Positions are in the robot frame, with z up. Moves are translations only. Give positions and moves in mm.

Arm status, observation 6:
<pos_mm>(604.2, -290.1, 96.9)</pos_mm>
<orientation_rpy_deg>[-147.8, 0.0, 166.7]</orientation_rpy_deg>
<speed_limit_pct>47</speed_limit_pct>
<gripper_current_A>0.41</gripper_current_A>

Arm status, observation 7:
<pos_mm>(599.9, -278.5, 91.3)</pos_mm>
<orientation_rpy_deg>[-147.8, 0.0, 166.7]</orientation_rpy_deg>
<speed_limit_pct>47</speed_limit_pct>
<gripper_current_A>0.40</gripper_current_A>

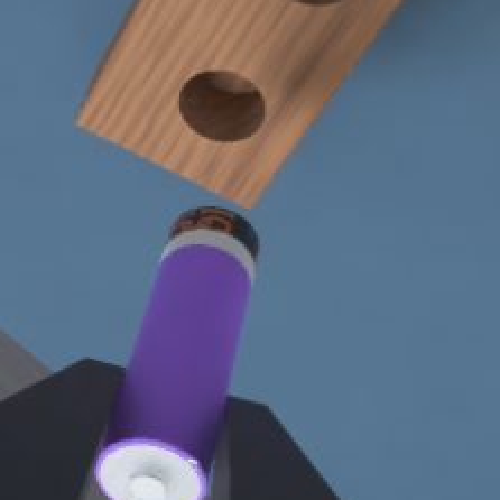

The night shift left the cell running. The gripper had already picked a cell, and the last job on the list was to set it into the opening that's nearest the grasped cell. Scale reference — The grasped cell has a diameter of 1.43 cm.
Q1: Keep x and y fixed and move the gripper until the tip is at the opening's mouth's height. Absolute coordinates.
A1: (599.9, -278.5, 50.7)
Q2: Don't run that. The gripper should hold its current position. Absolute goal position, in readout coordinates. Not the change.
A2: (599.9, -278.5, 91.3)
